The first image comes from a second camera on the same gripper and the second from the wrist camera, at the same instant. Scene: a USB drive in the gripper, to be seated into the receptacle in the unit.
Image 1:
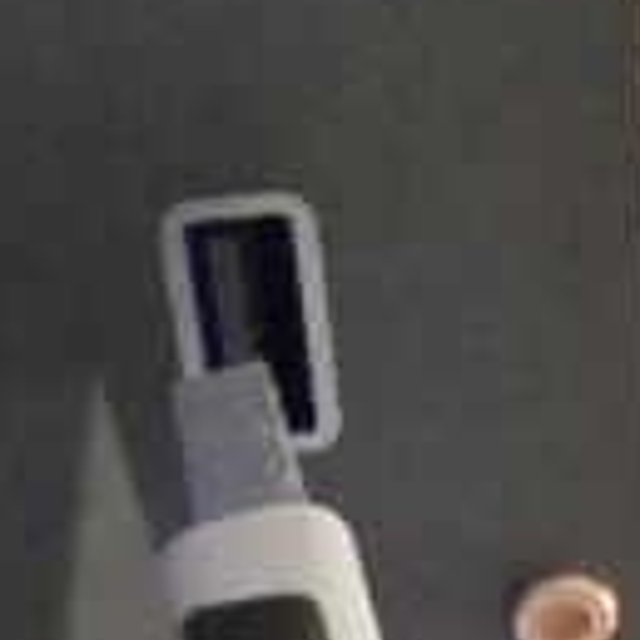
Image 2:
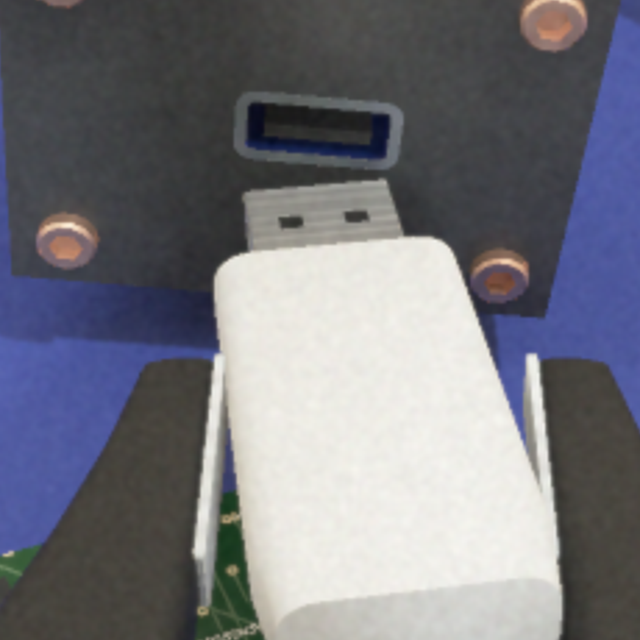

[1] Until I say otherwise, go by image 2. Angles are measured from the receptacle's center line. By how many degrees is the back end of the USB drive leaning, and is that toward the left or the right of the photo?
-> 8°, toward the right.
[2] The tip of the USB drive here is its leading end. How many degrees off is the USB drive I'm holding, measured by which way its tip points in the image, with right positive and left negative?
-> -8°
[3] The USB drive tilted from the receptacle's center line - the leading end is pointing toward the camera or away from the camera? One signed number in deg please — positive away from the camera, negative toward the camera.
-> 8
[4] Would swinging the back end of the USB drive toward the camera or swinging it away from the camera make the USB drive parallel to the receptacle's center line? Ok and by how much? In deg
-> away, 8°
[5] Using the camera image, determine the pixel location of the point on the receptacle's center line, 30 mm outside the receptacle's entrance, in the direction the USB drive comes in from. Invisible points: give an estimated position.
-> [307, 365]
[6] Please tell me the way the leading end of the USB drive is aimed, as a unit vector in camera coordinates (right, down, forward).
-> [-0.15, -0.54, 0.83]
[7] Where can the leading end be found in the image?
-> [316, 207]
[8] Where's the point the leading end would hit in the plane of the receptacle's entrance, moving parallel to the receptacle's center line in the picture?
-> [319, 134]
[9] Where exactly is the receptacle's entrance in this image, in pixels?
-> [318, 131]
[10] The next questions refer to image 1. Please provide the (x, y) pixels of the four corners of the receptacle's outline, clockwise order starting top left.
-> [180, 221], [291, 210], [320, 432], [215, 441]
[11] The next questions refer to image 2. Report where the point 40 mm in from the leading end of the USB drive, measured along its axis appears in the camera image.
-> [394, 529]
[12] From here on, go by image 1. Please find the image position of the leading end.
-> [243, 462]
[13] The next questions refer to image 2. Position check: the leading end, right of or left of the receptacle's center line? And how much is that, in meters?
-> right, 0.0001 m
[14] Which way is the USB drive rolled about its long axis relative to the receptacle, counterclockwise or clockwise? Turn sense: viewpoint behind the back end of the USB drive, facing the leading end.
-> counterclockwise
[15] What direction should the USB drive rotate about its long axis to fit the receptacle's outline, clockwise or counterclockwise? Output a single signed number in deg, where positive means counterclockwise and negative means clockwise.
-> -6
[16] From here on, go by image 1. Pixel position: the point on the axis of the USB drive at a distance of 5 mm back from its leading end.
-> [260, 539]
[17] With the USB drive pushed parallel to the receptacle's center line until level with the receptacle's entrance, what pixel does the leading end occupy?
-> [246, 333]
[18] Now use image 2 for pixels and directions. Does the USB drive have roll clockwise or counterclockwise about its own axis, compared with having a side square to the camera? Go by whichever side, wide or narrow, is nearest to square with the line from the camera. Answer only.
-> clockwise
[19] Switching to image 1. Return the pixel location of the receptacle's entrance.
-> [252, 330]
